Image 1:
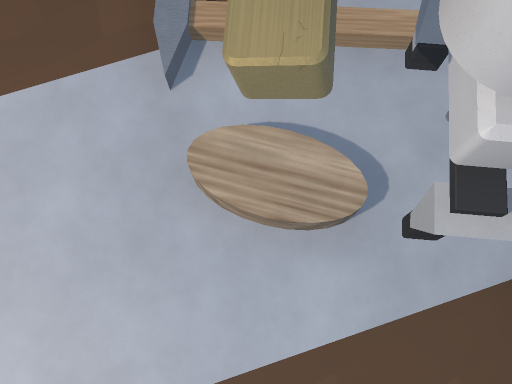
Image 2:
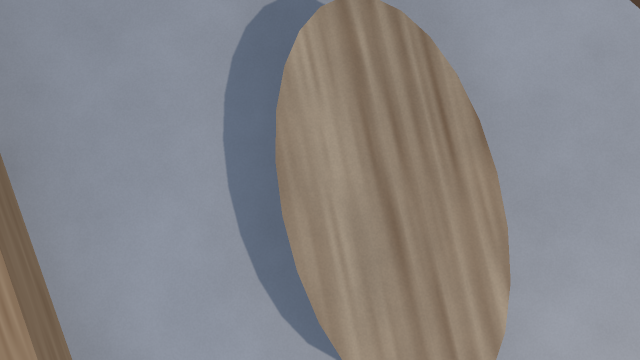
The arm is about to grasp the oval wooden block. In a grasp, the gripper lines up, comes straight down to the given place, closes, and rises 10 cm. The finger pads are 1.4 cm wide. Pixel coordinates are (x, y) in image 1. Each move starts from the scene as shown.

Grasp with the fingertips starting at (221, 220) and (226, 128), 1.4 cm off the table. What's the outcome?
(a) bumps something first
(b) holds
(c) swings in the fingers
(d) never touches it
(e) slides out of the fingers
b

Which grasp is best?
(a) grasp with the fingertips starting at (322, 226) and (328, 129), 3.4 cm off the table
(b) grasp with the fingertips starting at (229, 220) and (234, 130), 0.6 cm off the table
(b)

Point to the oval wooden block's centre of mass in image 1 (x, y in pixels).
(275, 178)

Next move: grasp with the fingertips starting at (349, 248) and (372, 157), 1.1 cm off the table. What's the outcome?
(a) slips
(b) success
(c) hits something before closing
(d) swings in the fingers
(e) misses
a

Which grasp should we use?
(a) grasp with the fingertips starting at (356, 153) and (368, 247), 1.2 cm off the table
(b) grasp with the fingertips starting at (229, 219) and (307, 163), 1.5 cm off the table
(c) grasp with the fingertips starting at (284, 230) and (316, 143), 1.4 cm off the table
(c)

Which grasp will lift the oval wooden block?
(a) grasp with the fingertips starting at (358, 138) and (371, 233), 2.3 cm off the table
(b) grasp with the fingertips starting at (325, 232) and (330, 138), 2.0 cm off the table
(b)
